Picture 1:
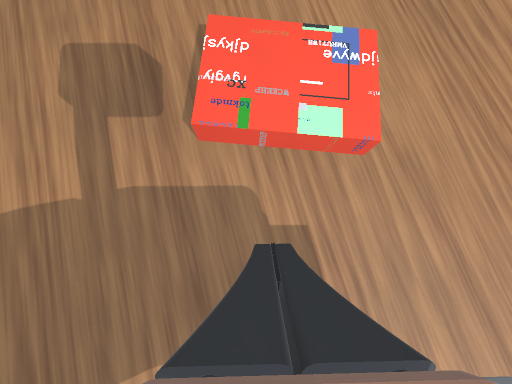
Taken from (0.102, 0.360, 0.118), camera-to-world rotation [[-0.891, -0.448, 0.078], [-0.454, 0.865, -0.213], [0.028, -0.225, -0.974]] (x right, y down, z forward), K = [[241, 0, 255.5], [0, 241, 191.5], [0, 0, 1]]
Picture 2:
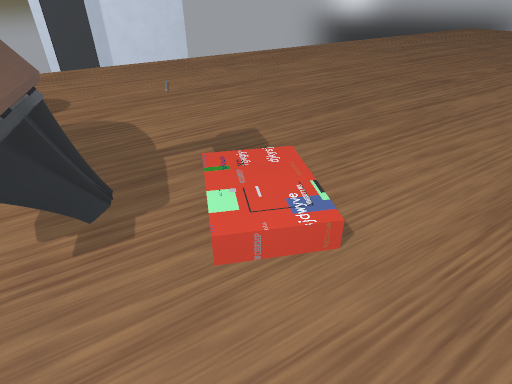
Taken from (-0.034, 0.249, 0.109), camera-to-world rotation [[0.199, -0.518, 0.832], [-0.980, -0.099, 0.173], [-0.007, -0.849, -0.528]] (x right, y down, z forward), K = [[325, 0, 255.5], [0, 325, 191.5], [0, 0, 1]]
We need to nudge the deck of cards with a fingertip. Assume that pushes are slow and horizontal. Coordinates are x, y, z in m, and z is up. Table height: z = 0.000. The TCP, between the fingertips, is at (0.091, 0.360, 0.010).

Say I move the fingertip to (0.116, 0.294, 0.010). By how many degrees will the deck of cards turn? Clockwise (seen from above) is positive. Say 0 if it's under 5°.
0

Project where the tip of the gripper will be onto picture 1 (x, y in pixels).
(285, 112)
